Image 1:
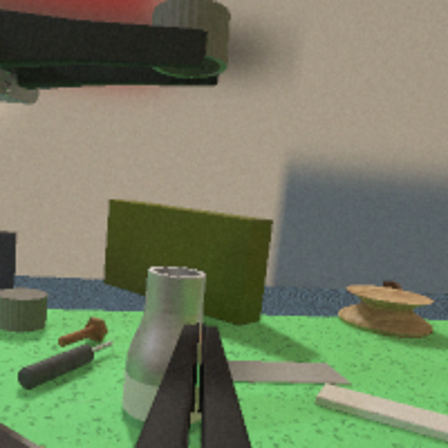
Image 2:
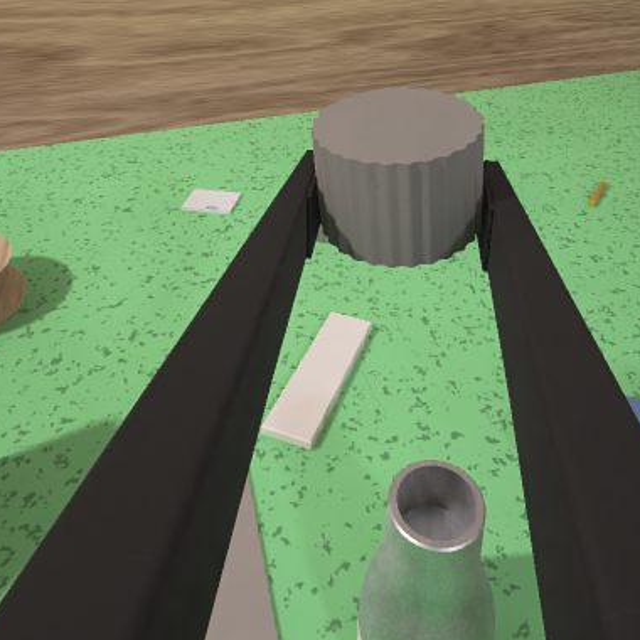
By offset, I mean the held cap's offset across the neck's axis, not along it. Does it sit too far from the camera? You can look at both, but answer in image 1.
Yes.
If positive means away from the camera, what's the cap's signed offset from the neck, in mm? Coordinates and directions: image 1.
+13.6 mm
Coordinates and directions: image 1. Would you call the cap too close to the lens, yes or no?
No
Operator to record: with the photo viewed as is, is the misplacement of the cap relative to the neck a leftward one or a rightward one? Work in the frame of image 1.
Leftward
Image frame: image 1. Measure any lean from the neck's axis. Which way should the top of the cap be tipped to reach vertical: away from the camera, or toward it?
toward
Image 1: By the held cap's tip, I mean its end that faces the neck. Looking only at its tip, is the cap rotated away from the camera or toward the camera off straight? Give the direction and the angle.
Toward the camera, 6°
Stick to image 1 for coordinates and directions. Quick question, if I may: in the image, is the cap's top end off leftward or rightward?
It is off 3° leftward.
